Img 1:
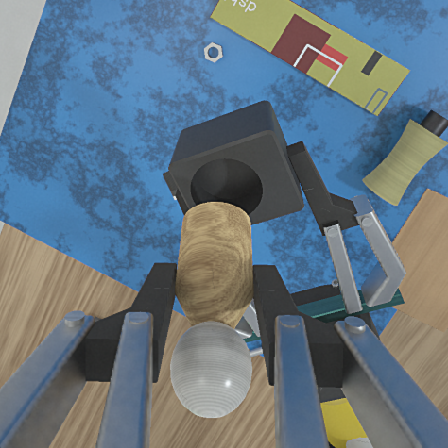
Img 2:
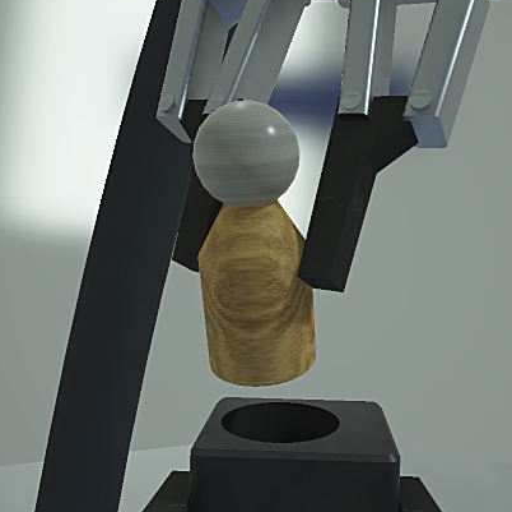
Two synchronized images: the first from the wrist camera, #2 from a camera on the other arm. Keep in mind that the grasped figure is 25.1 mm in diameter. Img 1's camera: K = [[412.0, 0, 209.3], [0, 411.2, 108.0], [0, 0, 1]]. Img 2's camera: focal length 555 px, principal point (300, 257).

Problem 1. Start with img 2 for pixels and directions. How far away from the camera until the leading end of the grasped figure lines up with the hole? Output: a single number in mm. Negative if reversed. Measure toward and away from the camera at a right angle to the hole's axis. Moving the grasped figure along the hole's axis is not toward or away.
3

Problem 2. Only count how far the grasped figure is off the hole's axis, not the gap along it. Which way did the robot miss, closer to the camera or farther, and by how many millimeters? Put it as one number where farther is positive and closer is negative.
-3 mm
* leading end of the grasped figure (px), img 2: (263, 360)
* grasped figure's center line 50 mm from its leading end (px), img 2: (246, 146)
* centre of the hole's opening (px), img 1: (226, 190)
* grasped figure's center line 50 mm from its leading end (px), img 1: (210, 374)
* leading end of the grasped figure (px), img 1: (216, 223)
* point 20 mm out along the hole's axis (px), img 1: (223, 222)
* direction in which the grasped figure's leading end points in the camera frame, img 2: [0.05, 0.95, 0.29]

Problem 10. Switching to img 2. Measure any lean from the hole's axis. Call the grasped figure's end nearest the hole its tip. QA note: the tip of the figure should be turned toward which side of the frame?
Left

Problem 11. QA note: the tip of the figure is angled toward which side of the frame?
Right

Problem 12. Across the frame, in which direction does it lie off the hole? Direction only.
left

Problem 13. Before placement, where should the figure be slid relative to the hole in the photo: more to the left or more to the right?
It should be slid more to the right.
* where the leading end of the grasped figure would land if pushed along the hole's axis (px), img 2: (262, 424)
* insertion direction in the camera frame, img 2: [-0.02, 1.00, 0.05]
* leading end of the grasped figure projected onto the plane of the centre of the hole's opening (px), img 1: (219, 199)
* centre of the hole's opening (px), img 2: (280, 420)

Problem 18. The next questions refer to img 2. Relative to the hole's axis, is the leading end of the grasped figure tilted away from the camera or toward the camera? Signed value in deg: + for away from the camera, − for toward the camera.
14.1

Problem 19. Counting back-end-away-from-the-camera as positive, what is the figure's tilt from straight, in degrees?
-14.1 degrees
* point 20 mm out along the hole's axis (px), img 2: (282, 339)
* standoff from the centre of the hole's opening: 15 mm

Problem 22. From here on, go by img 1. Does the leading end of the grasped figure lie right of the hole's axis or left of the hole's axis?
left

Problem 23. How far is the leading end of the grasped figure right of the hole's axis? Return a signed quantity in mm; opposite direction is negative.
-2

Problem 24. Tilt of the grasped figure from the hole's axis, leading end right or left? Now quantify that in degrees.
left, 3.0°

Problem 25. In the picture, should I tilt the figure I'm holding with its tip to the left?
No
